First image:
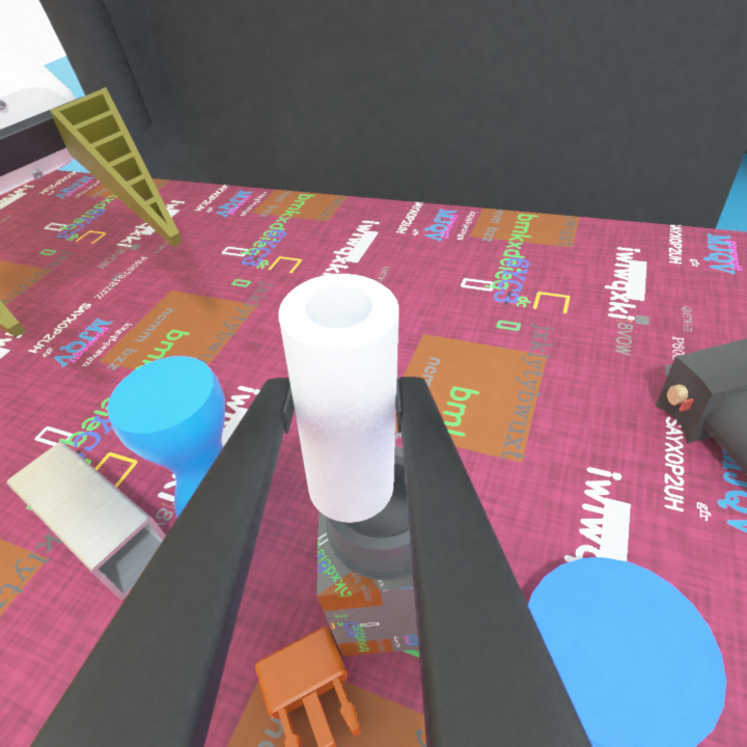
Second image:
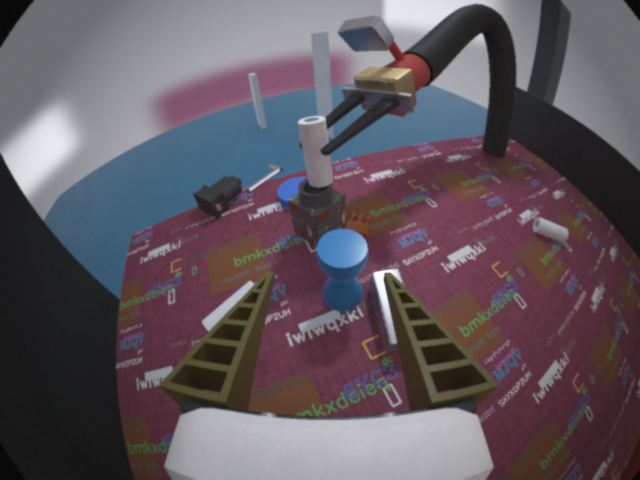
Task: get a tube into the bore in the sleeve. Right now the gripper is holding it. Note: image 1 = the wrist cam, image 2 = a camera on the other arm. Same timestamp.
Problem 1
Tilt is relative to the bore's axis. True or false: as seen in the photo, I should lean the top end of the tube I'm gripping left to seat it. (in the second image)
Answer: False
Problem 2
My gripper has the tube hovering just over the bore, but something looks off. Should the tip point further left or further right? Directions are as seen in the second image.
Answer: Further left.
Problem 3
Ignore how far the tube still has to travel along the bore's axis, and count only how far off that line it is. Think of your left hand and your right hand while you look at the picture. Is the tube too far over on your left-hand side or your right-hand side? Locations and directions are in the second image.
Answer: It's too far over on the right-hand side.
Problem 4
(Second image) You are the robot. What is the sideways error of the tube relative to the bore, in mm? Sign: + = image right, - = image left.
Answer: +7.4 mm
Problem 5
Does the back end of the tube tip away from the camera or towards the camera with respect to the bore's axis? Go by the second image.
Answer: Away
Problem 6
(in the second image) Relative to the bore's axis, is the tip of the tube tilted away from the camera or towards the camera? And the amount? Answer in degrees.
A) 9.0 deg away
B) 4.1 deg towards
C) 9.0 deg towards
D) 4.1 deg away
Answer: B
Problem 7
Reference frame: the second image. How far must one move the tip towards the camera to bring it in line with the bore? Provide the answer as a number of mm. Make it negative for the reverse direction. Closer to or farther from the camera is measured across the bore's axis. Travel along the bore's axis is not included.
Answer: -5.9
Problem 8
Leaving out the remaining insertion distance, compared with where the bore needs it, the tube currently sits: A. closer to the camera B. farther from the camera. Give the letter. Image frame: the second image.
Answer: A
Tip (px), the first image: (351, 484)
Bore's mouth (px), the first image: (383, 493)
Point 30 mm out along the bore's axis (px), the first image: (373, 436)
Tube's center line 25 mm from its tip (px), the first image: (347, 434)
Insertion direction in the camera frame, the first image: [0.10, 0.71, 0.70]
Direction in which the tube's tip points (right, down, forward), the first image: [0.01, 0.71, 0.71]
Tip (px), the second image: (321, 180)
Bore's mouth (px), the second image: (314, 185)
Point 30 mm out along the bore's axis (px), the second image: (312, 162)
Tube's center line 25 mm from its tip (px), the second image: (317, 160)
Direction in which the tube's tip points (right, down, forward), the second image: [0.12, 0.69, 0.72]
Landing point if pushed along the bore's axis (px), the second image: (321, 187)
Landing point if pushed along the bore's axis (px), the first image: (354, 500)
